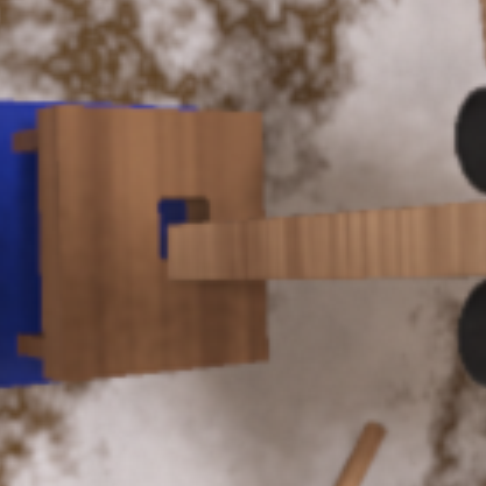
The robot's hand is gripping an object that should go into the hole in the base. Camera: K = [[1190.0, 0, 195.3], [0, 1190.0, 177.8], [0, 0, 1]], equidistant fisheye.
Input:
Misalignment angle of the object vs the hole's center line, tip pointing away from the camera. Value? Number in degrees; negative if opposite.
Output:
0

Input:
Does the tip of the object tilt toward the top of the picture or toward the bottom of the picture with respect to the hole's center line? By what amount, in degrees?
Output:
down, 1°

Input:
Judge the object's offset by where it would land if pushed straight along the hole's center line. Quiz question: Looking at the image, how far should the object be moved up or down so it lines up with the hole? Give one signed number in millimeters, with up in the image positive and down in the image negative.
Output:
+3.5 mm

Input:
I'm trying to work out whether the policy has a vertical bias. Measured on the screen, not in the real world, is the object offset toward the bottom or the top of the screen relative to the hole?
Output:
Bottom

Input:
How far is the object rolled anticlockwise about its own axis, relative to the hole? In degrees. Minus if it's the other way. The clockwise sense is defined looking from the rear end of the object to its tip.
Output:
-1

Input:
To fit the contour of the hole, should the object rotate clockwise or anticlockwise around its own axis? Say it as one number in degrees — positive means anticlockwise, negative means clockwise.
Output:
1
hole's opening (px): (184, 228)
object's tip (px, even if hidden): (189, 252)
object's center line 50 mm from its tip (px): (441, 241)
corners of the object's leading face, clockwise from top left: (168, 228), (208, 228), (209, 276), (169, 277)
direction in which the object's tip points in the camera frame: [-0.57, 0.07, 0.82]

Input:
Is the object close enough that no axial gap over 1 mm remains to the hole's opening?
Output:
yes
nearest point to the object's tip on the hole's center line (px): (185, 228)
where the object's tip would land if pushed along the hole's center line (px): (188, 252)
